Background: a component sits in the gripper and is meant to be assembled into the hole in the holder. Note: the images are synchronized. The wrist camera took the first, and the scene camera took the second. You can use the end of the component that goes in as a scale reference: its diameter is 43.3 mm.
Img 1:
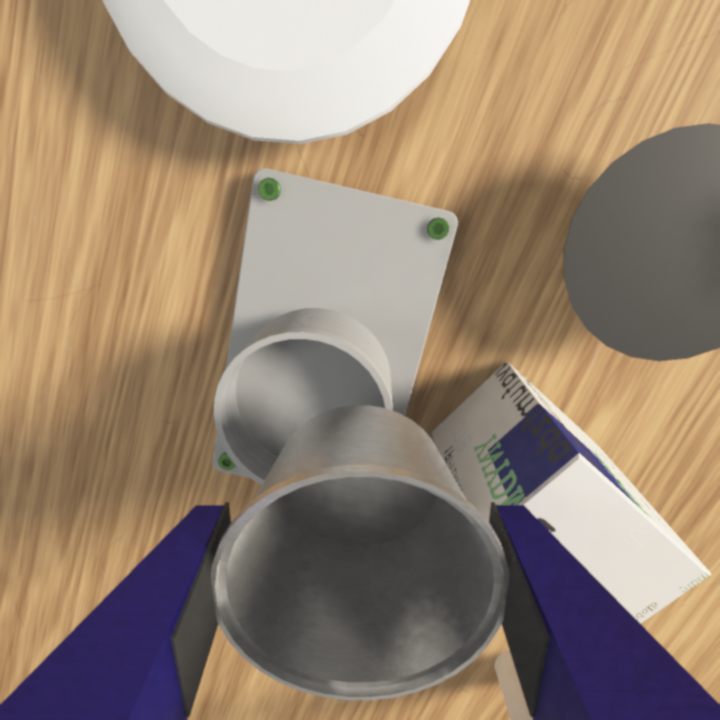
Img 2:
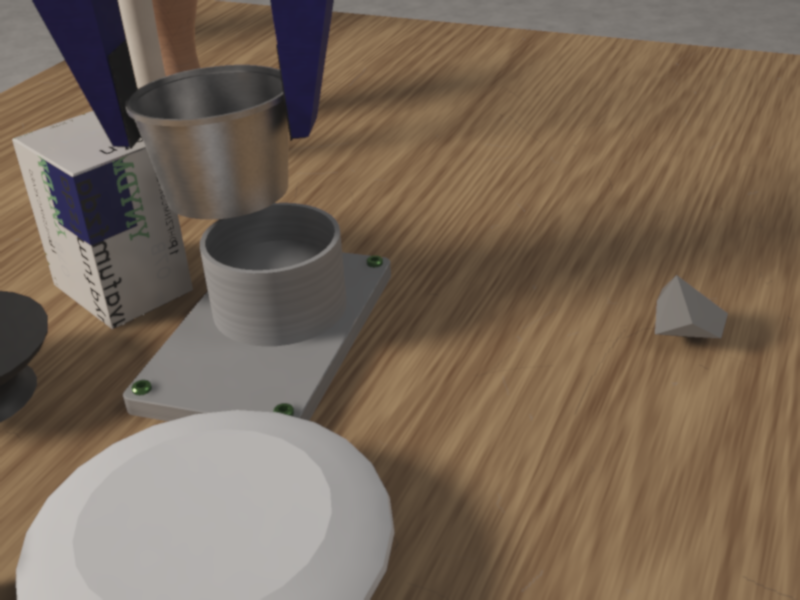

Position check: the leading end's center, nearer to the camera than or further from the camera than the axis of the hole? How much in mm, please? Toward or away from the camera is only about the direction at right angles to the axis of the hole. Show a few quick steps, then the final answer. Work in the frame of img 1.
Img 1: leading end at (360, 479), hole at (303, 419)
Img 2: leading end at (228, 192), hole at (270, 235)
Let g be the gap along the axis, d the offset away from img 1's camera, and s the offset to the right in img 1
s ≈ 18.1 mm
In img 1 it looks 10.0 mm out along the axis: 0.44 g + 0.89 d - 0.13 s = 10.0
In img 2 it looks 17.2 mm out along the axis: 0.87 g + 0.44 d + 0.21 s = 17.2
Solving: g = 11.2 mm, d = 8.4 mm
=> 8.4 mm further
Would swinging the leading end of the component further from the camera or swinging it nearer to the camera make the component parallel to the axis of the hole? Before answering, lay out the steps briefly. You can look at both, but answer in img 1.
If it were straight, the component would be seen about 32° from end-on
It's seen about 35° from end-on
Its back end leans 35 - 32 = 3° further from the camera, so its leading end points nearer to the camera
=> further
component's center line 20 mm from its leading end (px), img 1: (360, 532)
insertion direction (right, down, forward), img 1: [0.04, -0.31, 0.95]
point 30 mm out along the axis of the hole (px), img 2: (259, 158)
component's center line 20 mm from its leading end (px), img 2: (218, 140)
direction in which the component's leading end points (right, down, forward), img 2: [0.09, 0.86, 0.51]
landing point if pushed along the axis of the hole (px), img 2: (232, 219)
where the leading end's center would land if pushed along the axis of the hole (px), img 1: (361, 458)
